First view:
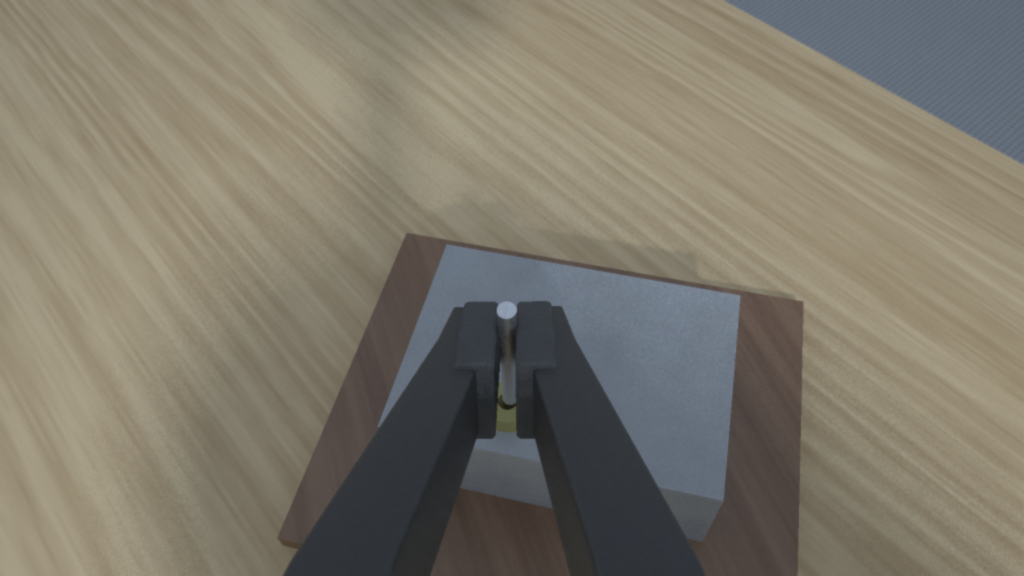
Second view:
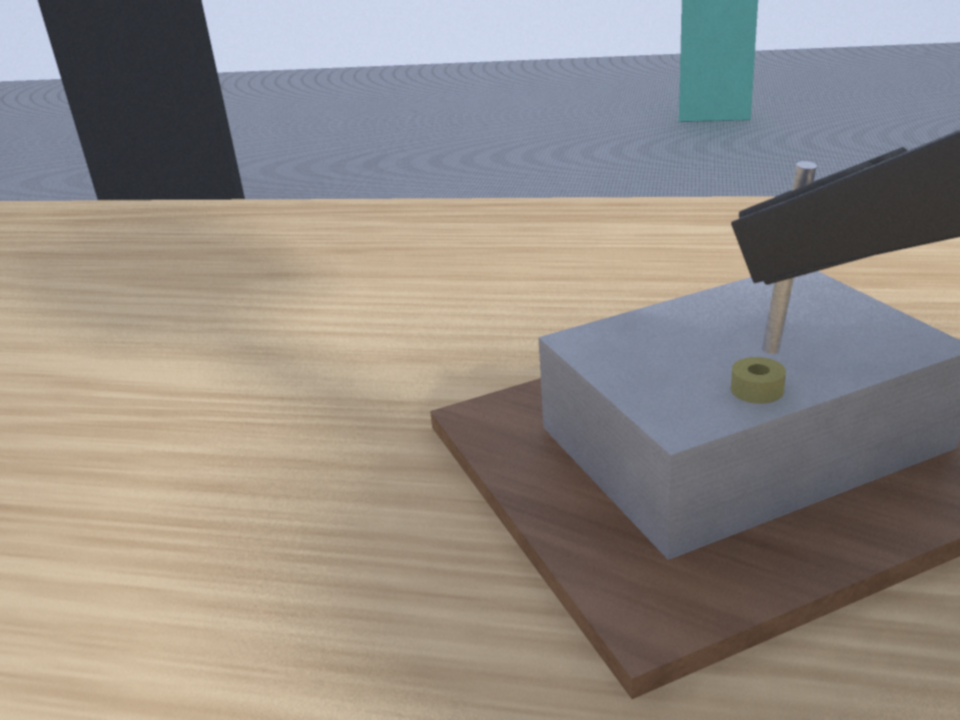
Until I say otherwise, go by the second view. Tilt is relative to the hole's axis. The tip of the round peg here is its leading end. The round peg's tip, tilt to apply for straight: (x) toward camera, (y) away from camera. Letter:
x
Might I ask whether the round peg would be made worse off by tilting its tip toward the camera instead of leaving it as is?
No
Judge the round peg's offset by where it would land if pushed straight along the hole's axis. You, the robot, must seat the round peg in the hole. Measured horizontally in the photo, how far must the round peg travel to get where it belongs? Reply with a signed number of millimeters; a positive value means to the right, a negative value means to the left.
-2.4 mm
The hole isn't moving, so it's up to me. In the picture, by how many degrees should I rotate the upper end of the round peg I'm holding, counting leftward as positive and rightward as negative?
5°
